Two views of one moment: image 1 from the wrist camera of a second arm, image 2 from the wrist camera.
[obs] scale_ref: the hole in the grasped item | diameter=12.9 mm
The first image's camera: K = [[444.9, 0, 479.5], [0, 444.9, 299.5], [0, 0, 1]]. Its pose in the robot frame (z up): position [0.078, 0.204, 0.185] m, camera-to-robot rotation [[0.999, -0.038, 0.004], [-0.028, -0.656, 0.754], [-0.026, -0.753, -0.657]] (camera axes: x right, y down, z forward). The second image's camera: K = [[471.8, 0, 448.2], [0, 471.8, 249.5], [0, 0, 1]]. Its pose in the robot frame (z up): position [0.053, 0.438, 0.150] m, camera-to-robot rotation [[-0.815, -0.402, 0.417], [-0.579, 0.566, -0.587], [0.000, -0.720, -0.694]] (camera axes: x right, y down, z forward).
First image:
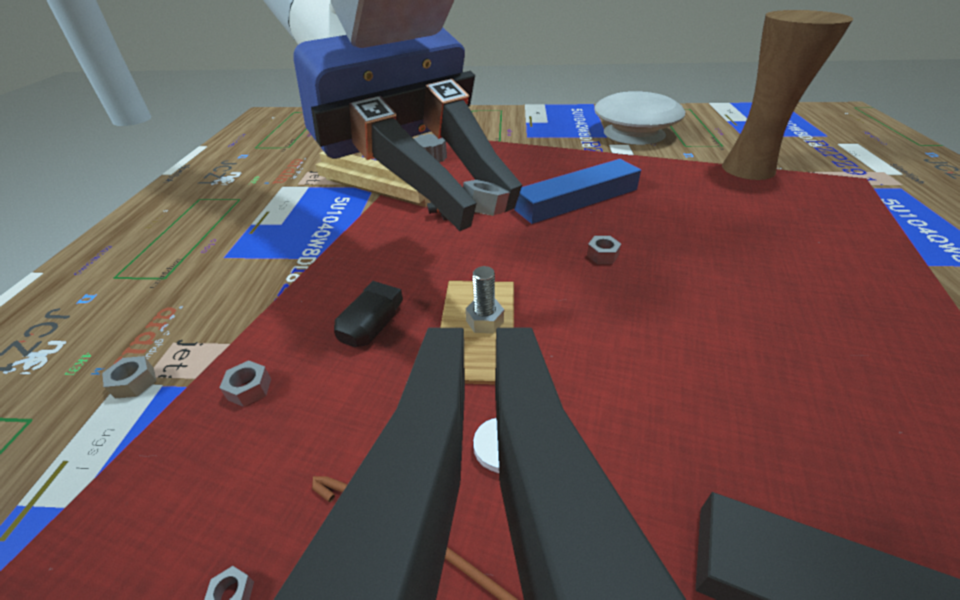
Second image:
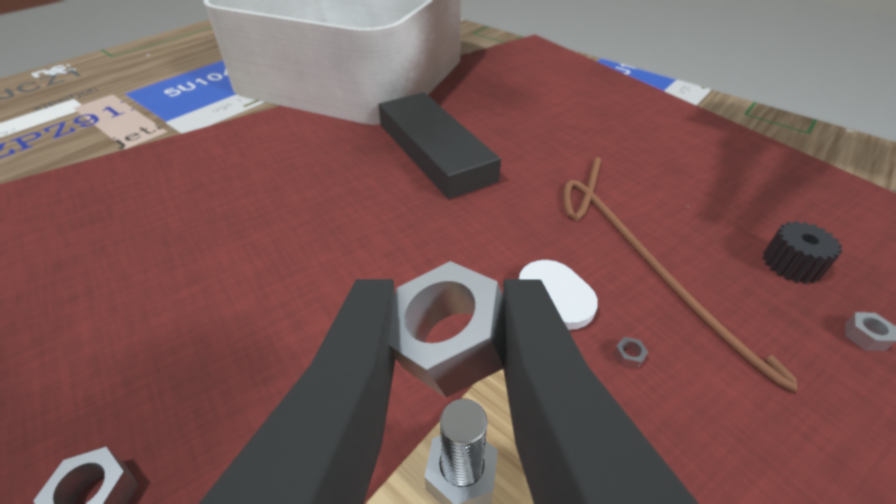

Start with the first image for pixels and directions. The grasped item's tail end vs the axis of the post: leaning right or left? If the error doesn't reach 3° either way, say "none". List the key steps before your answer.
Leading end at (482, 207)
10 mm back along its center line: (486, 187)
If it were straight, that would be at (481, 188)
The difference has a component of 4.9 px right
At about 2.12 px/mm, that's 4.9 / 2.12 = 2.3 mm
Its tail end leans asin(2.3 / 10) = 13° that way, so its leading end points left
Answer: Right
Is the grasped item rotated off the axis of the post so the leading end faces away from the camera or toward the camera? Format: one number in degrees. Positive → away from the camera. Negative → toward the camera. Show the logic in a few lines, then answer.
Leading end at (482, 207)
10 mm back along its center line: (486, 187)
If it were straight, that would be at (481, 188)
The difference has a component of 2.1 px away from the camera
At about 0.99 px/mm, that's 2.1 / 0.99 = 2.1 mm
Its tail end leans asin(2.1 / 10) = 12° that way, so its leading end points toward the camera
Answer: -12
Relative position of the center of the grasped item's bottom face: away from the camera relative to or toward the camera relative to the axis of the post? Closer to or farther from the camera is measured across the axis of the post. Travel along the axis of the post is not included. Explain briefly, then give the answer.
The first image: leading end at (482, 207), post at (483, 272)
The second image: leading end at (457, 342), post at (464, 419)
Let g be the gap along the axis, d the offset away from the first image's camera, and s the offset to the right in the first image
s ≈ 0.0 mm
In the first image it looks 31.2 mm out along the axis: 0.79 g + 0.61 d = 31.2
In the second image it looks 13.4 mm out along the axis: 0.44 g - 0.76 d + 0.48 s = 13.4
Solving: g = 36.7 mm, d = 3.6 mm
Answer: Away
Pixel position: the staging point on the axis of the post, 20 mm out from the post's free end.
(483, 240)
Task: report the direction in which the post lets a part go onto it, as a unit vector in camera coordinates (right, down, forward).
[0.03, 0.75, 0.66]
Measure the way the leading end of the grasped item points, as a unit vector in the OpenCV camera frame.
[-0.20, 0.86, 0.47]
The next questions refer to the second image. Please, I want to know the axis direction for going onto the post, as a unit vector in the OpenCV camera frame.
[0.00, 0.72, 0.69]
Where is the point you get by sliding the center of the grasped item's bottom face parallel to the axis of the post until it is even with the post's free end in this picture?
(455, 431)
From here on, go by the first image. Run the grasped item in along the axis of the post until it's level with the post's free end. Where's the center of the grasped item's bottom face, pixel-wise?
(483, 268)
